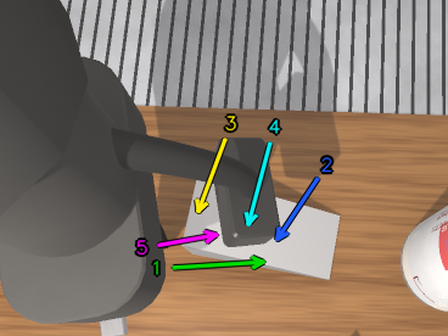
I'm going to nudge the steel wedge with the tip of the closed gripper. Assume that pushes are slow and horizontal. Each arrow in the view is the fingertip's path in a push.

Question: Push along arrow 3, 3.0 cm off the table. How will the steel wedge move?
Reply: It slides, and turns counterclockwise by about 25° (seen from above).
